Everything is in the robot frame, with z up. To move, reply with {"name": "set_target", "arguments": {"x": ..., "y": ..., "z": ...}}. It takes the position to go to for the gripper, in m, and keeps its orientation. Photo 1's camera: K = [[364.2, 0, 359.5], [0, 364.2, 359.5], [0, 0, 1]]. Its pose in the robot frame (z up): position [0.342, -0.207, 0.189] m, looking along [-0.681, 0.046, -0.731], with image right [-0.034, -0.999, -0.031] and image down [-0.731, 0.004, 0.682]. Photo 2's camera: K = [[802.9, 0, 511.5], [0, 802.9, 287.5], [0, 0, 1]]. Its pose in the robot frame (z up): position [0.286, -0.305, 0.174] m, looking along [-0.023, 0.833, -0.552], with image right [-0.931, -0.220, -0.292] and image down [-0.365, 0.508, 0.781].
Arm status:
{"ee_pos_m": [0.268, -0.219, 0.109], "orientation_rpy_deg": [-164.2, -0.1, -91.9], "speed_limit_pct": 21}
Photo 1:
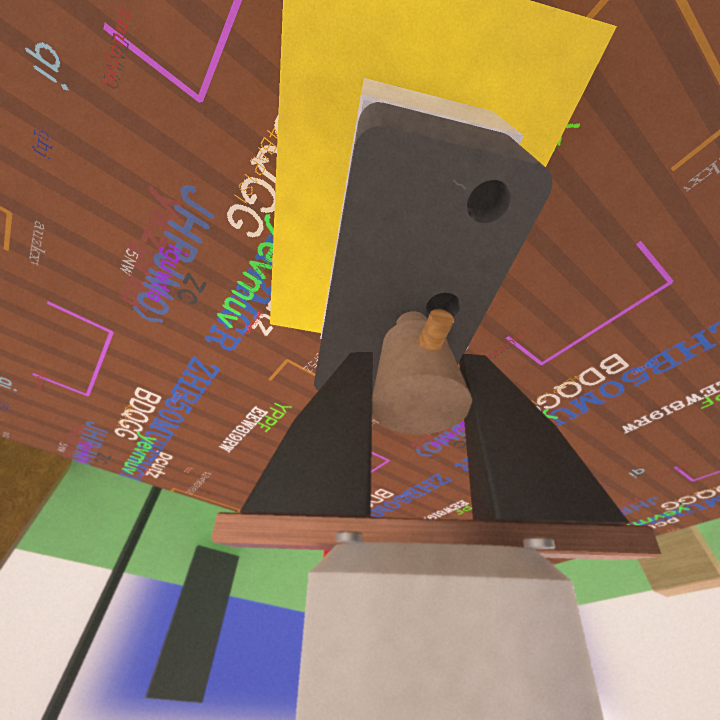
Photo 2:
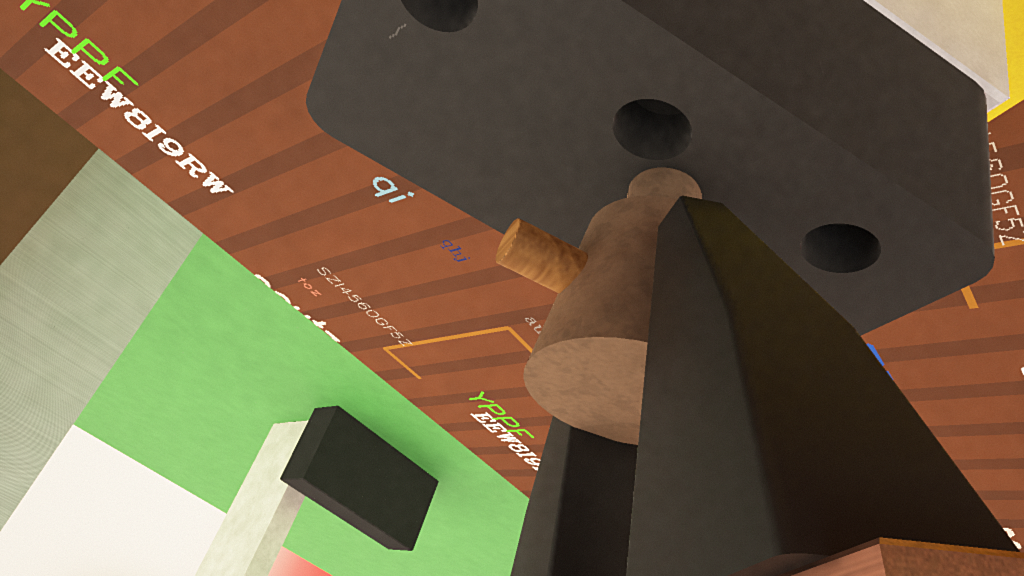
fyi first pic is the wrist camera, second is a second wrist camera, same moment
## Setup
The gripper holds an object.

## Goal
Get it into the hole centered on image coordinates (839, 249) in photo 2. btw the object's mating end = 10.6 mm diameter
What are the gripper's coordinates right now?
[0.268, -0.219, 0.109]
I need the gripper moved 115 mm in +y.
{"name": "set_target", "arguments": {"x": 0.268, "y": -0.104, "z": 0.109}}
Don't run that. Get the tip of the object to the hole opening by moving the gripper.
{"name": "set_target", "arguments": {"x": 0.241, "y": -0.221, "z": 0.109}}
